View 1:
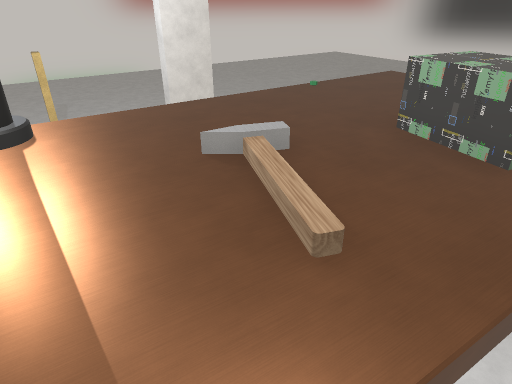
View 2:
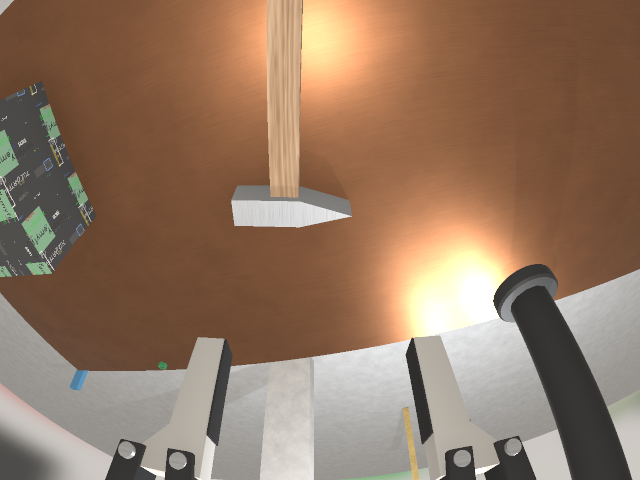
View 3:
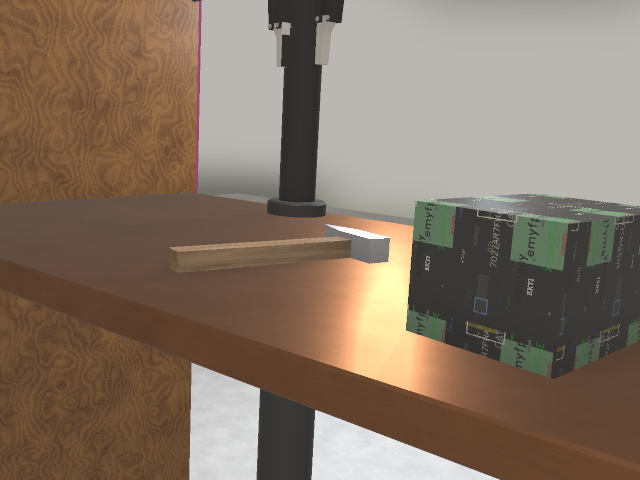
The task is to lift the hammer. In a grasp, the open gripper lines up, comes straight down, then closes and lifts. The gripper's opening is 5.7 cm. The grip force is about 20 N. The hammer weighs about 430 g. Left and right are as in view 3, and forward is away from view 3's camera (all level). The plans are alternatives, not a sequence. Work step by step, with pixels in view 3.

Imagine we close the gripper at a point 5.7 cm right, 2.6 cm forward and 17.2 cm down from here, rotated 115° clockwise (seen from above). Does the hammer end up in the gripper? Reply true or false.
Open fingertips: (321, 233) and (372, 234)
Their height above the table: 2.0 cm
Way in: clear.
The fingers overlap it by 0.5 cm from their tips.
Width at the pads: 2.7 cm
Once gripped, the pads press on it about 10° from head-on.
Weight: about 430 g
Center of mass: (346, 244), 2.2 cm horizontally from the middle of where it's gripped
The pads can hold that.
Answer: true

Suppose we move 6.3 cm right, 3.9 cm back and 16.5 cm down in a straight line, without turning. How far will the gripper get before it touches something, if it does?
Path of the gripper's tip: (301, 65) to (355, 238)
Height above the table: 19.2 cm to 2.7 cm
Nothing is in the way.
Answer: All the way

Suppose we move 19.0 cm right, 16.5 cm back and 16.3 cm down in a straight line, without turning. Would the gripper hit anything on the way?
Path of the gripper's tip: (301, 65) to (522, 269)
Height above the table: 19.2 cm to 3.0 cm
After 23.9 cm, a finger hits the box at (517, 194).
Answer: Yes.

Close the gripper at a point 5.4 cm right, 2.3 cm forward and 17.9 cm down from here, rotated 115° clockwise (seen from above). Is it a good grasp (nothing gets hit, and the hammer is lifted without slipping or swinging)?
Open fingertips: (317, 240) and (369, 241)
Their height above the table: 1.3 cm
Way in: clear.
The fingers overlap it by 1.2 cm from their tips.
Width at the pads: 2.8 cm
Once gripped, the pads press on it about 10° from head-on.
Weight: about 430 g
Center of mass: (346, 244), 1.9 cm horizontally from the middle of where it's gripped
The pads can hold that.
Answer: Yes.

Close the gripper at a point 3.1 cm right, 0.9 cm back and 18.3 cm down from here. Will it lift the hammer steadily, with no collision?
Open fingertips: (306, 244) and (340, 253)
Their height above the table: 0.9 cm
Way in: clear.
The fingers overlap it by 1.0 cm from their tips.
Width at the pads: 2.2 cm
Once gripped, the pads press on it head-on.
Weight: about 430 g
Center of mass: (346, 244), 2.7 cm horizontally from the middle of where it's gripped
The pads can hold that.
Answer: Yes
